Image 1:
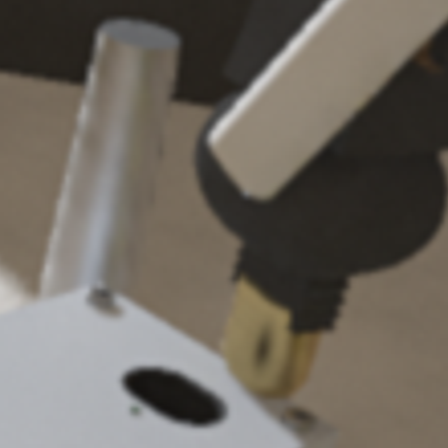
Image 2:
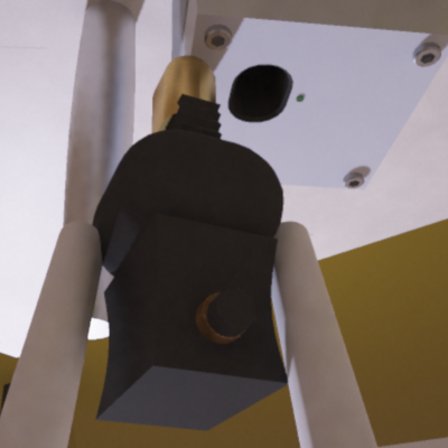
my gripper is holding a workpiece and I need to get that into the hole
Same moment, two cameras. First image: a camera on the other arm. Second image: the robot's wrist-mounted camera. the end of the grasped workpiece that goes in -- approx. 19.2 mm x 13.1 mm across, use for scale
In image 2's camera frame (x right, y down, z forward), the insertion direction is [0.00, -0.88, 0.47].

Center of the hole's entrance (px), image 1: (174, 395)
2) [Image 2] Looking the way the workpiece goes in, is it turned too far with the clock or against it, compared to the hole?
With it
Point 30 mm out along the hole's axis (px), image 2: (266, 192)
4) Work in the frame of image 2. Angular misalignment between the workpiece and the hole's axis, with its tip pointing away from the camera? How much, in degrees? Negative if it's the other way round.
0.5
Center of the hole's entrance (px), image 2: (259, 95)
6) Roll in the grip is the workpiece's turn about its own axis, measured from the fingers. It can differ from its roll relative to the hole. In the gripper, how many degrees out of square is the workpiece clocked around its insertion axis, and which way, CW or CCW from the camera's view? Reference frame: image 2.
21.8° CW
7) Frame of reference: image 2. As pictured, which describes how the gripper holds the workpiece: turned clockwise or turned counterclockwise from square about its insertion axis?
It's held turned clockwise from square.
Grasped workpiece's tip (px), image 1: (260, 377)
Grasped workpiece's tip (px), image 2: (183, 78)
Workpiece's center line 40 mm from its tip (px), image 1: (317, 181)
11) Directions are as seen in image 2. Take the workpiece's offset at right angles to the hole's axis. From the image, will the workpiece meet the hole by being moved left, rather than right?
No
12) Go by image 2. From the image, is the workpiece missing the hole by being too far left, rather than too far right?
Yes
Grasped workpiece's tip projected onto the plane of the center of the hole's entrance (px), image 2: (183, 78)
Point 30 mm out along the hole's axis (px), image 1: (211, 246)
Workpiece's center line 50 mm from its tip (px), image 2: (184, 255)
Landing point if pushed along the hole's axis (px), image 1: (260, 378)
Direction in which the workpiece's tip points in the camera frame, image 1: [-0.15, 0.81, 0.57]
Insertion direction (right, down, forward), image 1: [-0.15, 0.81, 0.56]
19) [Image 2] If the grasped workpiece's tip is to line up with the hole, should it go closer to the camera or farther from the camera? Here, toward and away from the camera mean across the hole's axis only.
Farther
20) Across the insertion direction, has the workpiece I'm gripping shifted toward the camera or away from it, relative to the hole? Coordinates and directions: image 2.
It has shifted toward the camera.
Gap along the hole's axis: 0.2 mm
